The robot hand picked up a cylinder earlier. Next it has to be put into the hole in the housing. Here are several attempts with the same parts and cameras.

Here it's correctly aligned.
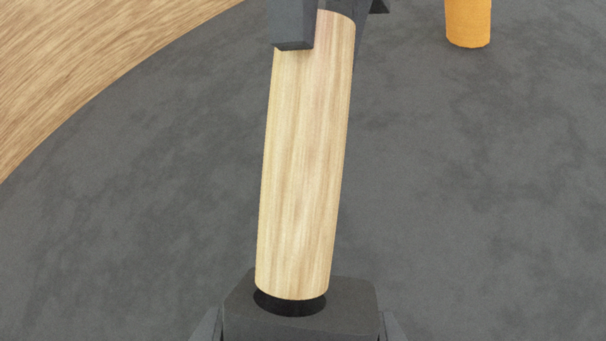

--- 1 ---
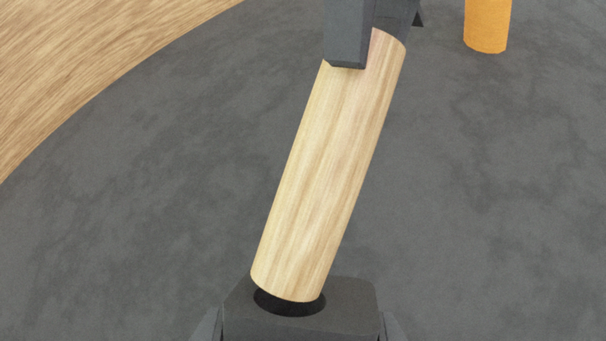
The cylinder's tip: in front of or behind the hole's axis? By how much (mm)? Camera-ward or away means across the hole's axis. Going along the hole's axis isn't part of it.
behind, 1 mm
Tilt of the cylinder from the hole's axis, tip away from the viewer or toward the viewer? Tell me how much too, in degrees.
toward, 0.7°
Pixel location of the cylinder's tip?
x=285, y=281
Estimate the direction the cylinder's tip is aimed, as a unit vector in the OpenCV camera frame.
[-0.33, 0.94, 0.08]

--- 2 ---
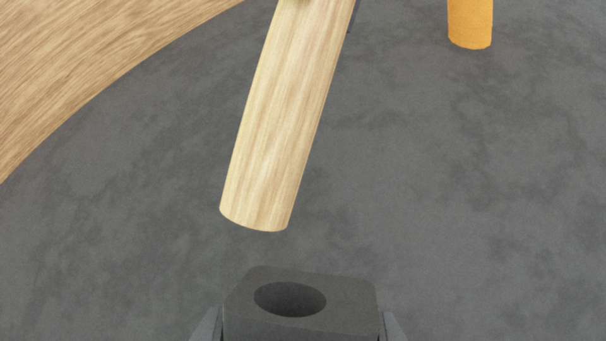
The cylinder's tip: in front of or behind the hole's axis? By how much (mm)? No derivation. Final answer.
behind, 11 mm
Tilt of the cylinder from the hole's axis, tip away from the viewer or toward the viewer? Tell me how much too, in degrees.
away, 4.9°
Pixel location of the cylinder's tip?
x=253, y=215
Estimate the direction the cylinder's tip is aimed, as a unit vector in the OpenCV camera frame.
[-0.29, 0.94, 0.17]

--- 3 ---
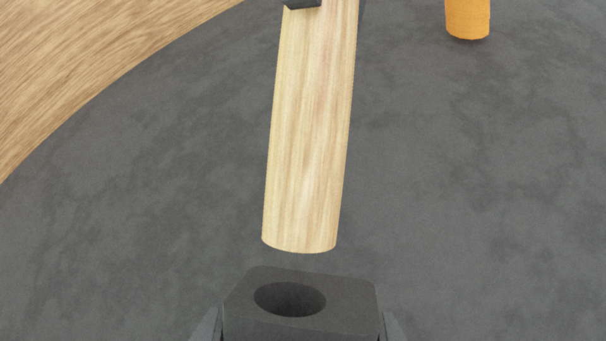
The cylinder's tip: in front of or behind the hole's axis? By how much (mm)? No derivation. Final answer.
behind, 3 mm
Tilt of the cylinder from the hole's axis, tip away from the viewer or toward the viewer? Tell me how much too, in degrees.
0.0°
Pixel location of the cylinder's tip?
x=298, y=239
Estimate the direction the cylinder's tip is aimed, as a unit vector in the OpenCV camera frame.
[-0.10, 0.99, 0.10]
